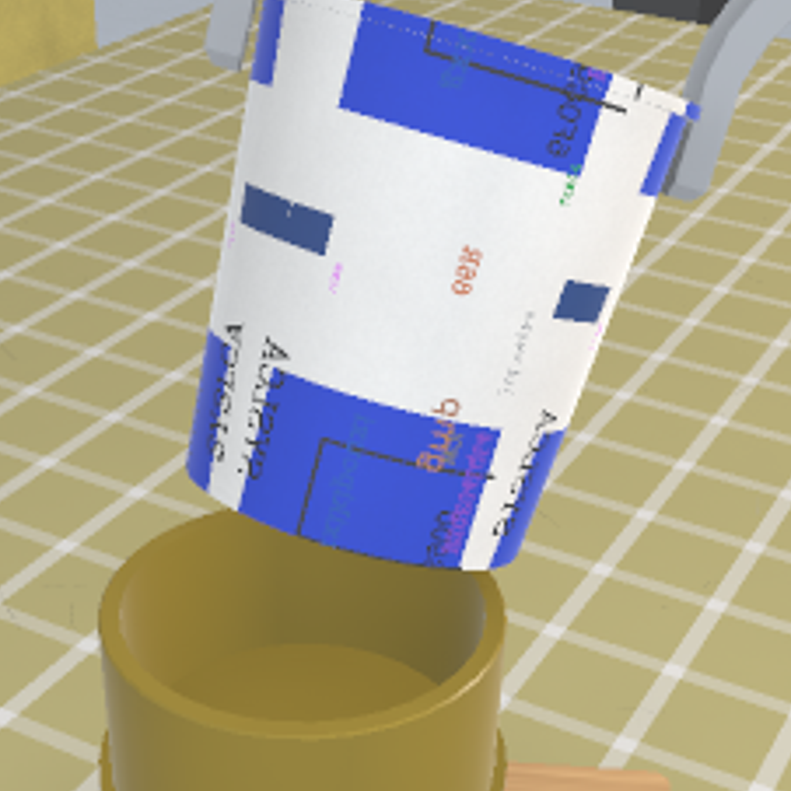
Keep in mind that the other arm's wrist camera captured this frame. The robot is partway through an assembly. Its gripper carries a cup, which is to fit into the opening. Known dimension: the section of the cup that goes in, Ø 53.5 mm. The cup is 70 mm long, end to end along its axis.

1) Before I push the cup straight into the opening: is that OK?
Not yet. Swing the cup's rear end 14° to the left and 17° nearer to the camera, pivoting on its lower end. Shift the cup 7.5 mm to the left and 13.0 mm nearer to the camera. Then slide it straight in.
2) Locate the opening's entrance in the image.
[303, 605]
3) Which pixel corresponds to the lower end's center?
[353, 504]
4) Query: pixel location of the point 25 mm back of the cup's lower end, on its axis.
[396, 350]
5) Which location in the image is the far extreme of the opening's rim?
[306, 508]
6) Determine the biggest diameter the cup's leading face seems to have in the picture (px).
343 px
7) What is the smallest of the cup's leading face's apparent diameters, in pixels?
85 px
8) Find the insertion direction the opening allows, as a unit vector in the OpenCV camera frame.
[-0.03, 0.82, 0.57]
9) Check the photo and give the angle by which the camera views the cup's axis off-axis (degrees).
76°
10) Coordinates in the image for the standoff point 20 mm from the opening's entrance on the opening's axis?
[303, 493]
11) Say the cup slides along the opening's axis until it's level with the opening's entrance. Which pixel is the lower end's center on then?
[352, 558]
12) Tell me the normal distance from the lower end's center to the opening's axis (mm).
15.0 mm
